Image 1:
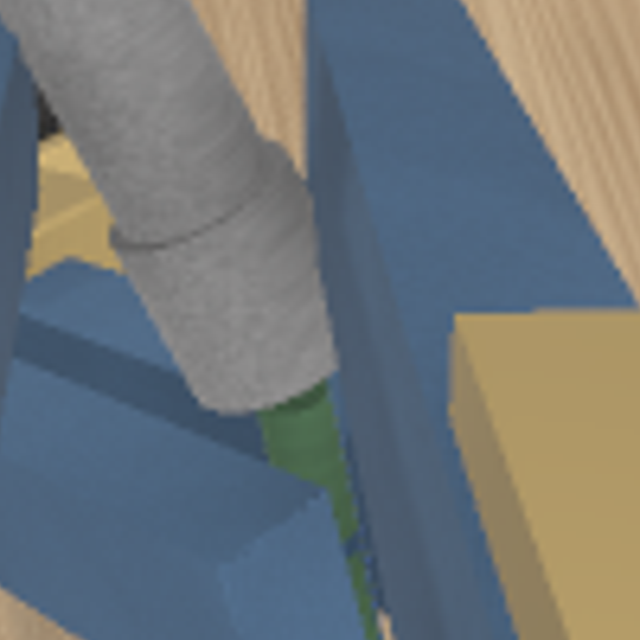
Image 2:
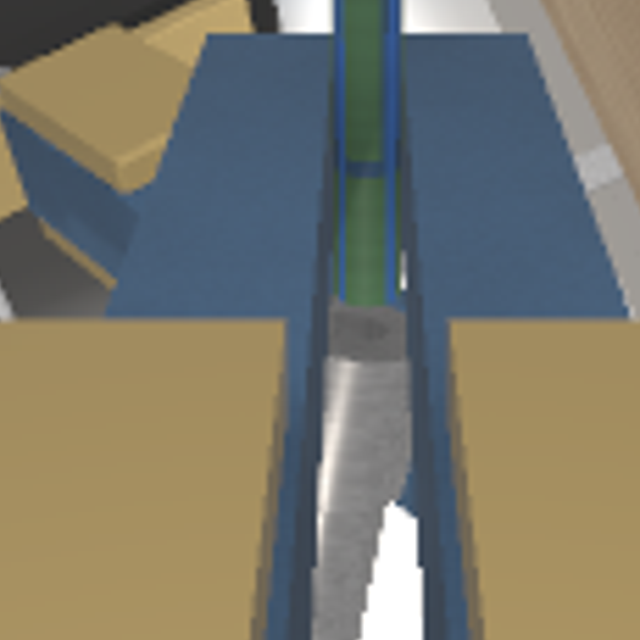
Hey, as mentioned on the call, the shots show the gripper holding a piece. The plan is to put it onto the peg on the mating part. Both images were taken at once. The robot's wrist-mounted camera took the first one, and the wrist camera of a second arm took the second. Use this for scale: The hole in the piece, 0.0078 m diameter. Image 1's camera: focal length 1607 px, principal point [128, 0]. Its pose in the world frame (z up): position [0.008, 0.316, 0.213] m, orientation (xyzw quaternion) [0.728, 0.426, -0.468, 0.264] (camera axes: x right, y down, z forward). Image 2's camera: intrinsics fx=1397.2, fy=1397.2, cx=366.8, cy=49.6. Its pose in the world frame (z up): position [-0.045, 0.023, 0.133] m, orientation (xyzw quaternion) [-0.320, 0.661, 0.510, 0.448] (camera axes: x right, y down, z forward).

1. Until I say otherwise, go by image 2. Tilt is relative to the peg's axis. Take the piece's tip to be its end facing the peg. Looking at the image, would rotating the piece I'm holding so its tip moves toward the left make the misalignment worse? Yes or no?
No
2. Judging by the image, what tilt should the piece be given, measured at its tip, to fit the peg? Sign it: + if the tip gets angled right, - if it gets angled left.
-10.8°
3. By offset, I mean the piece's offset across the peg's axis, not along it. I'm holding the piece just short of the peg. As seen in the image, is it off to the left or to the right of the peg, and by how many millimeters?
To the left, 1.4 mm
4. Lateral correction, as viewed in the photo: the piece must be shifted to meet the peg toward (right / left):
Right
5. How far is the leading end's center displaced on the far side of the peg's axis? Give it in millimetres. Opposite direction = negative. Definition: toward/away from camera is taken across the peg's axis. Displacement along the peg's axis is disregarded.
1.8
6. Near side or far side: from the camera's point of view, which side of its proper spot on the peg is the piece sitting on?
Far side
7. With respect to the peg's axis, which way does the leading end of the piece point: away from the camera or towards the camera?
away
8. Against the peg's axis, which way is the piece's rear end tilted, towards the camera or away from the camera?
towards
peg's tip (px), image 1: [292, 391]
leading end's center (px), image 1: [282, 351]
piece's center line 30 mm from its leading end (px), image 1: [138, 85]
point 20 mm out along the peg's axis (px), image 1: [251, 208]
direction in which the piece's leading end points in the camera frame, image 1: [0.46, 0.86, 0.23]
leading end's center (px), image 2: [355, 326]
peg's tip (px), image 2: [367, 289]
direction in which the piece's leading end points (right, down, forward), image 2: [0.19, -0.96, -0.19]
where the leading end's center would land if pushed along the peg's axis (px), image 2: [355, 281]
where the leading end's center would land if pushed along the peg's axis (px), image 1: [294, 403]
